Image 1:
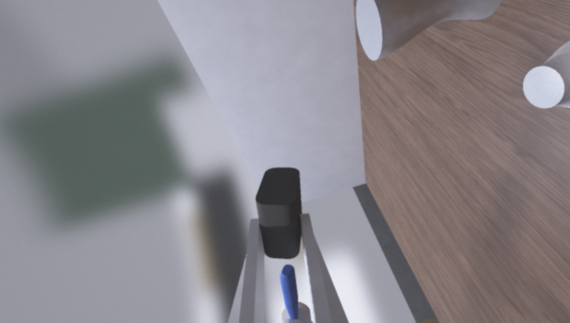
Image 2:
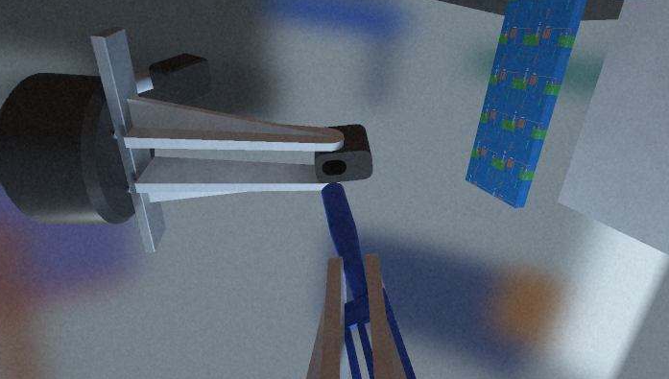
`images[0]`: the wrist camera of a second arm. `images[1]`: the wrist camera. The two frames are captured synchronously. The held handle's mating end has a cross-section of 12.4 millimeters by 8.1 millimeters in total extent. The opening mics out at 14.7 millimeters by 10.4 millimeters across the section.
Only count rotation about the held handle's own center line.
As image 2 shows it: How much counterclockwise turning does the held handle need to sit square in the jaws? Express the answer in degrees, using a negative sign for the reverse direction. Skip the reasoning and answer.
-14.3
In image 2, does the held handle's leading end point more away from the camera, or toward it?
Away
